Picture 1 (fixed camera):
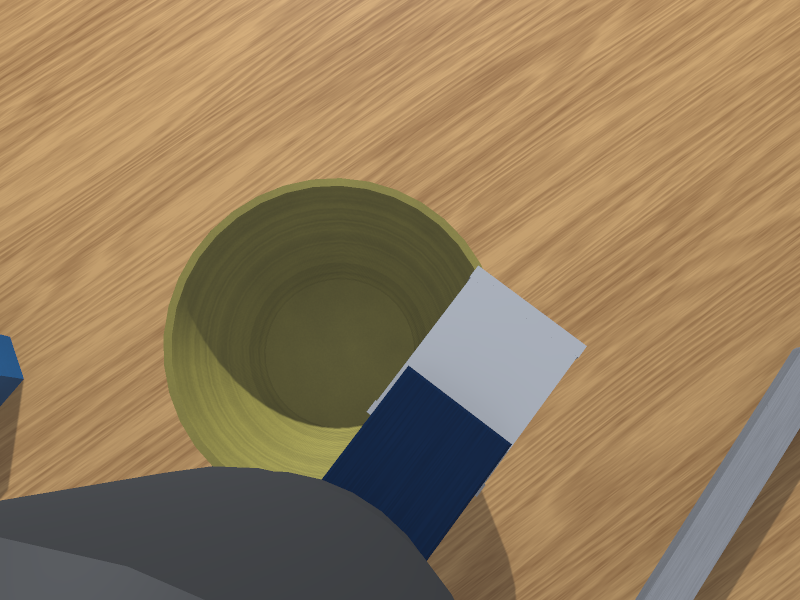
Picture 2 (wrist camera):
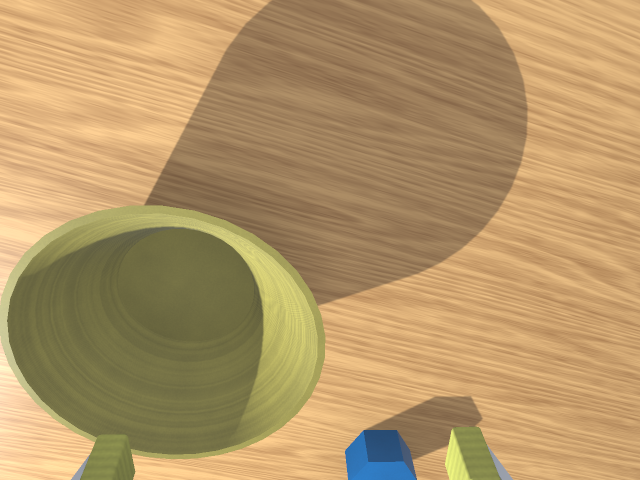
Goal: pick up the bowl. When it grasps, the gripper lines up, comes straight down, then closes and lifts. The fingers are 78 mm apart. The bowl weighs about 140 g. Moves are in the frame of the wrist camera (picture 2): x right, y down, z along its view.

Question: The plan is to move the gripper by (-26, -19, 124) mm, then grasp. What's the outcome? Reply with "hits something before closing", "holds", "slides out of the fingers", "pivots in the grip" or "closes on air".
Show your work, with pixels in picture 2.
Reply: Open fingertips: (170, 308) and (331, 306)
Their height above the table: 34 mm
Way in: clear.
The fingers overlap it by 21 mm from their tips.
Width at the pads: 15 mm
Once gripped, the pads press on it about 20° from head-on.
Weight: about 140 g
Center of mass: (180, 310), 63 mm horizontally from the middle of where it's gripped
That's more twist than the pads can resist.
Answer: pivots in the grip
